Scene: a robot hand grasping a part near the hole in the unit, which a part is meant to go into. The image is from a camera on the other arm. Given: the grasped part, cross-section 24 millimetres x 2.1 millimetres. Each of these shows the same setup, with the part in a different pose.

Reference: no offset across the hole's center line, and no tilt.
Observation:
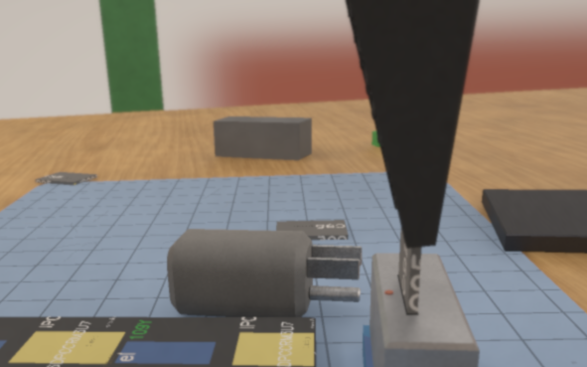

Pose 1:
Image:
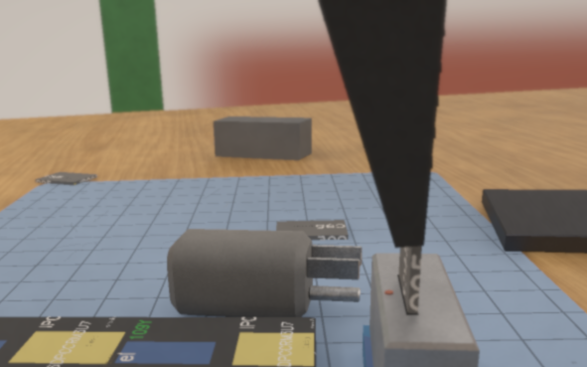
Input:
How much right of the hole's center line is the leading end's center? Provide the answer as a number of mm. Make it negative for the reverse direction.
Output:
0
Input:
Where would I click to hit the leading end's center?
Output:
(407,292)
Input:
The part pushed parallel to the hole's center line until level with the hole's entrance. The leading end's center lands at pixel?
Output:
(407,293)

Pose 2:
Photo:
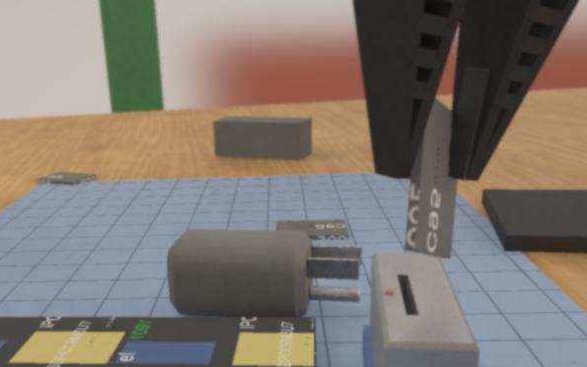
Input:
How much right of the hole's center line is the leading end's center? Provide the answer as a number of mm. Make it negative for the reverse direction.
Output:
4
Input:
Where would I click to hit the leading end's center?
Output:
(429,254)
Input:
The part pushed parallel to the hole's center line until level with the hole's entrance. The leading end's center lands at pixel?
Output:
(425,301)

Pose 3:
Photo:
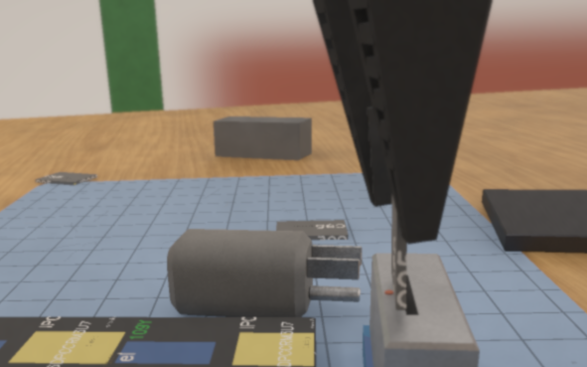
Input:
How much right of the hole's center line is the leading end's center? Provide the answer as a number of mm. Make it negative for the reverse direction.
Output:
-2
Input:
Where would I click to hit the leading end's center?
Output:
(398,289)
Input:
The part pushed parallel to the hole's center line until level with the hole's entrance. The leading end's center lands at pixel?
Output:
(397,295)

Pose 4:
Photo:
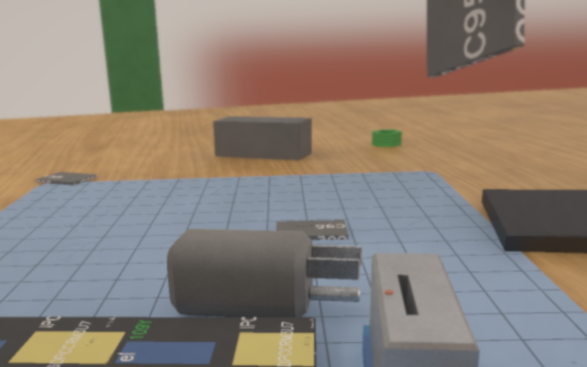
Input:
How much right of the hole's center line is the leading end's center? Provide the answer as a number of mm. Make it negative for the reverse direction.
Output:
10
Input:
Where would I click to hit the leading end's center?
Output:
(471,63)
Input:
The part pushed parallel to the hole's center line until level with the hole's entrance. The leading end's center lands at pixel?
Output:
(450,306)

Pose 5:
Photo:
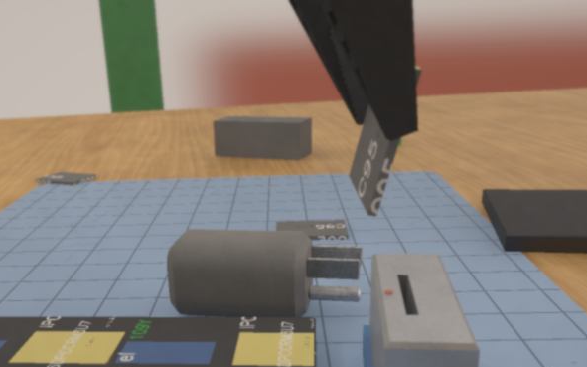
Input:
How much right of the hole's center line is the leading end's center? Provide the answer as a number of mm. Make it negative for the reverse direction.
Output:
-11
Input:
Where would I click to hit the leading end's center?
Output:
(361,195)
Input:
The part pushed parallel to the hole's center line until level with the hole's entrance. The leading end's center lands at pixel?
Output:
(359,276)

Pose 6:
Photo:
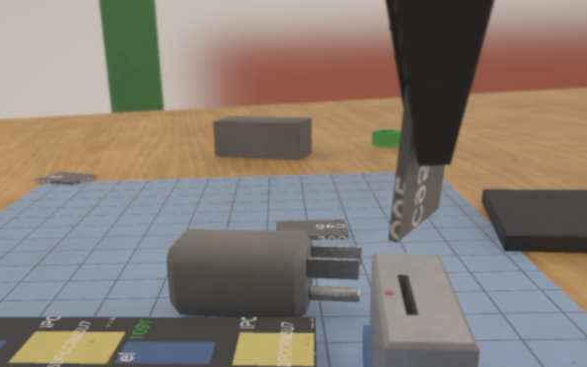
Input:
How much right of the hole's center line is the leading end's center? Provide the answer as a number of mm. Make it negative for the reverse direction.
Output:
1
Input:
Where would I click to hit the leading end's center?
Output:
(414,224)
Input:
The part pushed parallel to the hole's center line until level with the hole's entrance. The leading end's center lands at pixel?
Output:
(410,301)

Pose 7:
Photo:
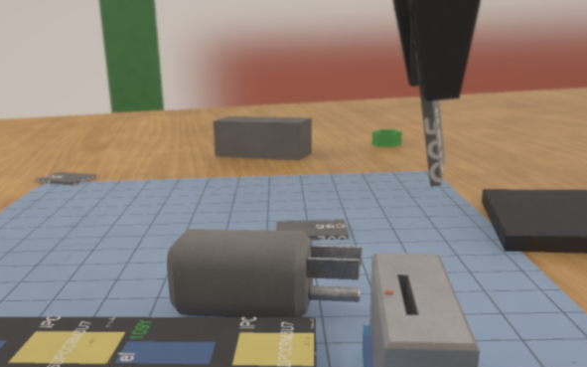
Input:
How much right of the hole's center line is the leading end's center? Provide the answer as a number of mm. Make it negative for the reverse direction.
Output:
5
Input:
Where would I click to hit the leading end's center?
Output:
(438,172)
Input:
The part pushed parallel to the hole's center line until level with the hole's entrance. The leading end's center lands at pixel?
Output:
(429,296)
